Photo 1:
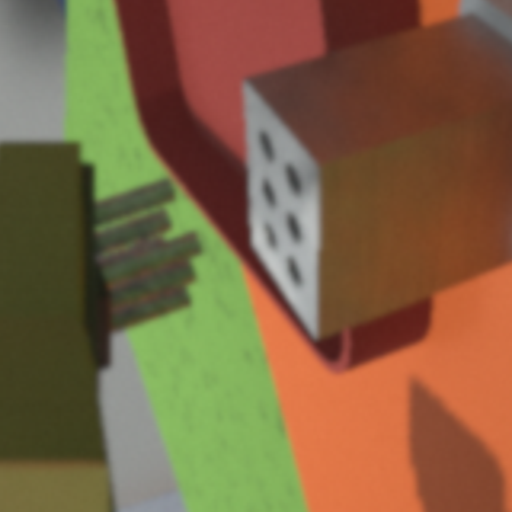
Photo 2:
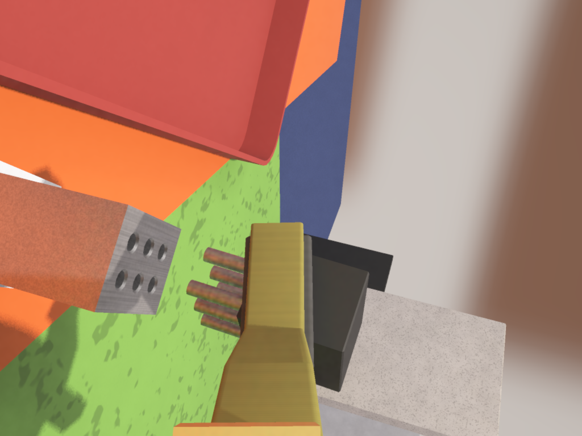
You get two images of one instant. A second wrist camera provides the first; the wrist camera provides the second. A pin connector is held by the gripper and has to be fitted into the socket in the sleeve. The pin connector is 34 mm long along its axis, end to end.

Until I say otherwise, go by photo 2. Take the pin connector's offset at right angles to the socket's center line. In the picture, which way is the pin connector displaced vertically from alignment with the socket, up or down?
Down
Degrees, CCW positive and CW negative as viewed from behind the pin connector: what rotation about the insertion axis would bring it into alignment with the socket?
23°
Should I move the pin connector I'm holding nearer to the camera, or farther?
I should move it nearer.
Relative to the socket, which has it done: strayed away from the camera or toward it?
away
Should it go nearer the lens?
Yes
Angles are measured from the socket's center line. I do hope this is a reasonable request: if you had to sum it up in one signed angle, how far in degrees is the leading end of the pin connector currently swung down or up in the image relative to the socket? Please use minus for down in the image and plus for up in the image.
+2°
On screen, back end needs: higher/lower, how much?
Higher, 2°
